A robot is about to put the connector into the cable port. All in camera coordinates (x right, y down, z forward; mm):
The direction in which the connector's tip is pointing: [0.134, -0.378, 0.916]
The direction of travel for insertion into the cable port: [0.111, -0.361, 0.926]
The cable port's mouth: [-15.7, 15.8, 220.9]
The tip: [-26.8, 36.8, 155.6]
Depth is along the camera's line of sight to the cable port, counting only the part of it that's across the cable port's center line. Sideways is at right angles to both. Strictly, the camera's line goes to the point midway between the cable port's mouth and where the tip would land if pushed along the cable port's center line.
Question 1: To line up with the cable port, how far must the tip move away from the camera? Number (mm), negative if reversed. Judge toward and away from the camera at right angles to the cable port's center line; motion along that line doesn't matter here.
2.5

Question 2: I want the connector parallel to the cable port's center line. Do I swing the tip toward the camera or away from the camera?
away

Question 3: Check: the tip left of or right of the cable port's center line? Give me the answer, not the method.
left

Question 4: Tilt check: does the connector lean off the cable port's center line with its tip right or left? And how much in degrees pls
right, 0.8 degrees
